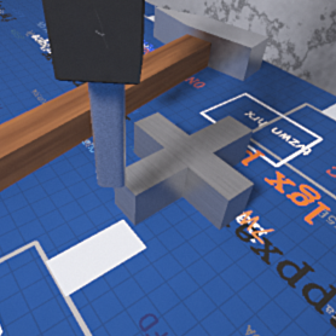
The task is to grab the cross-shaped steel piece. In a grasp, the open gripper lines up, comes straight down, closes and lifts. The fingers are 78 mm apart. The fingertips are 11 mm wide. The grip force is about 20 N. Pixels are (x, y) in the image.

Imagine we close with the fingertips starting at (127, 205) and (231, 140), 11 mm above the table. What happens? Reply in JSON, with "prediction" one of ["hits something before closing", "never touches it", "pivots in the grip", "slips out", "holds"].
{"prediction": "hits something before closing"}
